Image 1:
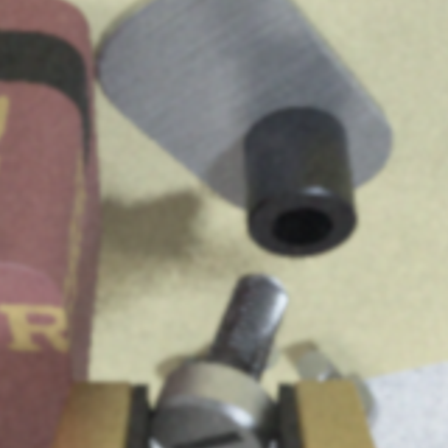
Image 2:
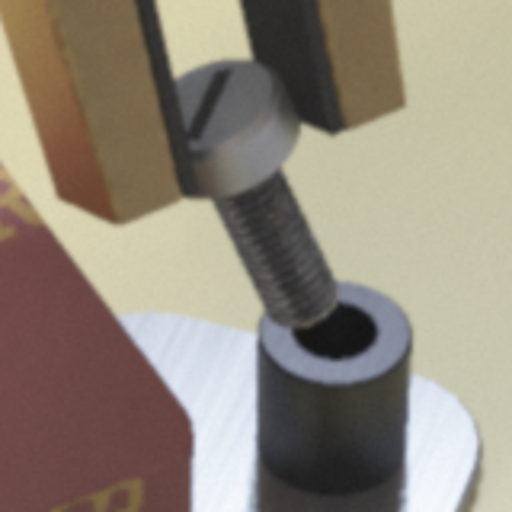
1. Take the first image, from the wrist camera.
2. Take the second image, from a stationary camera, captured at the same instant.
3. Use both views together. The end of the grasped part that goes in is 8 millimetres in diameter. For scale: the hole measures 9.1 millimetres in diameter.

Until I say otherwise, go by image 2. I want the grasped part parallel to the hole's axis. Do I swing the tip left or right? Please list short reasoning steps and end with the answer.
Tip at (304, 302)
20 mm back along its center line: (234, 159)
If it were straight, that would be at (308, 155)
The difference has a component of 73.4 px left
At about 10.07 px/mm, that's 73.4 / 10.07 = 7.3 mm
Its tail end leans asin(7.3 / 20) = 21° that way, so its tip points right
Final answer: left
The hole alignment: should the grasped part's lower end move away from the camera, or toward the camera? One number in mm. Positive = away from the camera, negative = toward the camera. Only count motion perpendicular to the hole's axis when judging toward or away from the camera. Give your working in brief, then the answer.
Image 2: tip at (304, 302), hole at (334, 330)
Image 1: tip at (261, 292), hole at (301, 227)
Let g be the gap along the axis, d the offset away from image 2's camera, and s the offset to the right in image 2
s ≈ -3.2 mm
In image 2 it looks 2.7 mm out along the axis: 0.73 g + 0.69 d = 2.7
In image 1 it looks 8.6 mm out along the axis: 0.79 g - 0.45 d + 0.42 s = 8.6
Solving: g = 9.2 mm, d = -5.9 mm
Final answer: 5.9
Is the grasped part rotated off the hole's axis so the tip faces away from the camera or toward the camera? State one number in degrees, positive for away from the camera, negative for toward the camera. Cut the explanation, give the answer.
-2
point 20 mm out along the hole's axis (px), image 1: (311, 348)
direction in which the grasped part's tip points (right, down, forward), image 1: [0.27, -0.66, 0.70]
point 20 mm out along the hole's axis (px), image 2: (339, 186)
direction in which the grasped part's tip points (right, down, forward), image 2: [0.38, 0.76, 0.52]
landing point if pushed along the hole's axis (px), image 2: (302, 368)
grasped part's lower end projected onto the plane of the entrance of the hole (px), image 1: (259, 239)
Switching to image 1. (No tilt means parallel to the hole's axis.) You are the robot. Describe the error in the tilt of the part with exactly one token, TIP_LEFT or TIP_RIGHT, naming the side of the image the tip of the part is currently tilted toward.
TIP_RIGHT
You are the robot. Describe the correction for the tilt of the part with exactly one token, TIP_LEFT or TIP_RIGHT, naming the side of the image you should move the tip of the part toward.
TIP_LEFT
